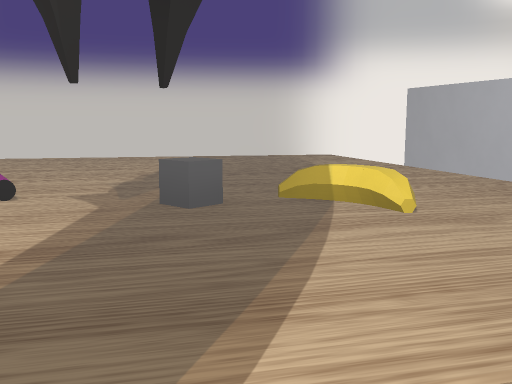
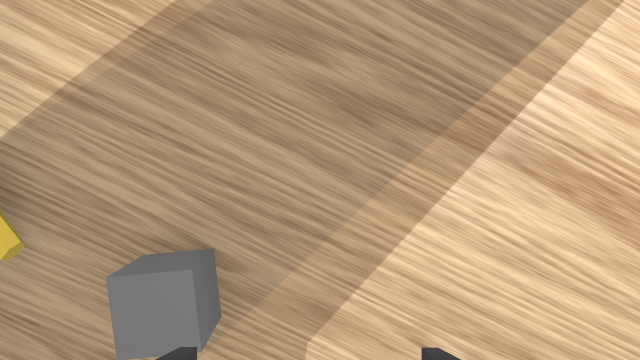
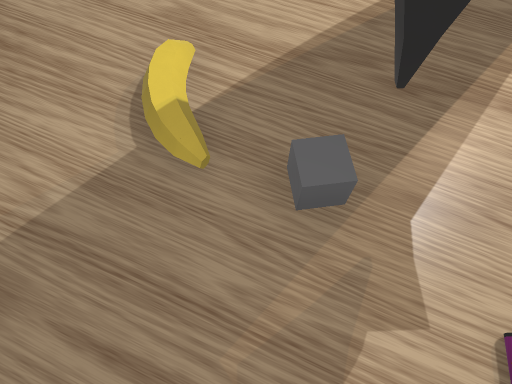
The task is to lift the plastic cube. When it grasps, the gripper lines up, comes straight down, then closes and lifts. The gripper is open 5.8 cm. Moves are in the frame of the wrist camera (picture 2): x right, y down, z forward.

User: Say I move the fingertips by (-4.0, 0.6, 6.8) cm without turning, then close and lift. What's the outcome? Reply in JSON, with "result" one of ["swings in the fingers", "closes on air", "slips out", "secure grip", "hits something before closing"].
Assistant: {"result": "hits something before closing"}

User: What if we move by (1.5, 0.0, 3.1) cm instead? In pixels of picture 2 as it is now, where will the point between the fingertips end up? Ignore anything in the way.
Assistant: (357, 312)

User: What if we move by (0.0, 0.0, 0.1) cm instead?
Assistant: (310, 352)

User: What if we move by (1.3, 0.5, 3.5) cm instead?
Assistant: (350, 322)

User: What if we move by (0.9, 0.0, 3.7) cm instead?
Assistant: (338, 306)

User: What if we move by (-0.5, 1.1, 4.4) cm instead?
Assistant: (299, 329)
